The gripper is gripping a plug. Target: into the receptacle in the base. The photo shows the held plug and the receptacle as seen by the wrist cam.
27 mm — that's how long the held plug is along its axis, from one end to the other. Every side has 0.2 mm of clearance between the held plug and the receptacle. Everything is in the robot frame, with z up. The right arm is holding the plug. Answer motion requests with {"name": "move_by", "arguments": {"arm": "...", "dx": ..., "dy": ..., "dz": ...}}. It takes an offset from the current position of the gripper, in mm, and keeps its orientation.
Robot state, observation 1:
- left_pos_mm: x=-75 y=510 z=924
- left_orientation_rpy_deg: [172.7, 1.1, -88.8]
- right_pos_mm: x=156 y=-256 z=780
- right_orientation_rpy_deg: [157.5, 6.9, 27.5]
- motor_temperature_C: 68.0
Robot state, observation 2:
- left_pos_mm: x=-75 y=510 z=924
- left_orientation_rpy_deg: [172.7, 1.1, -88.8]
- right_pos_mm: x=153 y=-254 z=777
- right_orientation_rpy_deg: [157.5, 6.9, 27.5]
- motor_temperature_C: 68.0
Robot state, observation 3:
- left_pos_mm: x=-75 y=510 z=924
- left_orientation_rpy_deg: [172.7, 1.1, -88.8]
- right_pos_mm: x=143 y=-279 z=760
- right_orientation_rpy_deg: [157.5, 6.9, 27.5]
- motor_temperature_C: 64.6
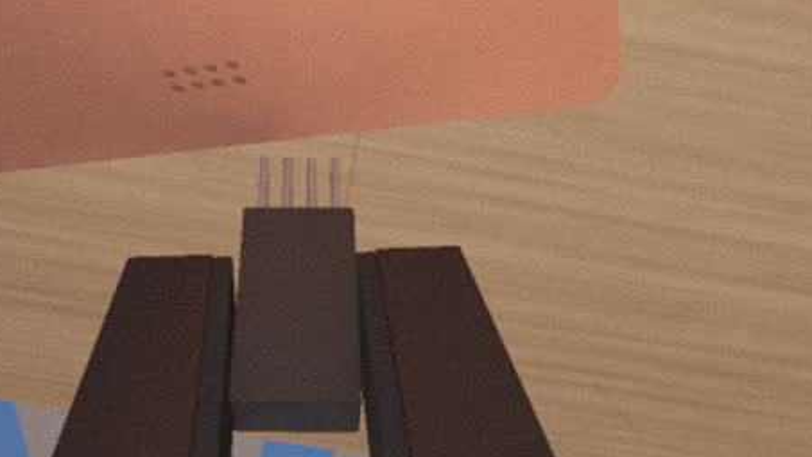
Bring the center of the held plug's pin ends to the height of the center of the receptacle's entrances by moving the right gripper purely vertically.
{"name": "move_by", "arguments": {"arm": "right", "dx": 0, "dy": 0, "dz": -9}}

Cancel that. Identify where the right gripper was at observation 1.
x=156 y=-256 z=780

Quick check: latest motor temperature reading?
64.6 C
